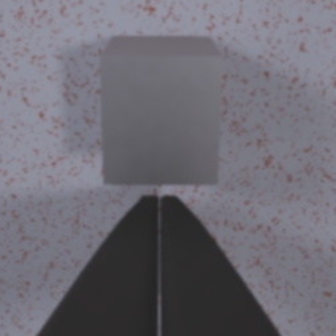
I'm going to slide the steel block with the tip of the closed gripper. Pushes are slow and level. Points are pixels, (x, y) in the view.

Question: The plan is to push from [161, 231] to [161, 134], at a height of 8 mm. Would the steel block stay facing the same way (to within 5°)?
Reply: Yes.

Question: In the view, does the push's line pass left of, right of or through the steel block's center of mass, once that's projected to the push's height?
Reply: Through it

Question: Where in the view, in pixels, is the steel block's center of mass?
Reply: [160, 104]

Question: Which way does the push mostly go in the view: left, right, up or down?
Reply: up
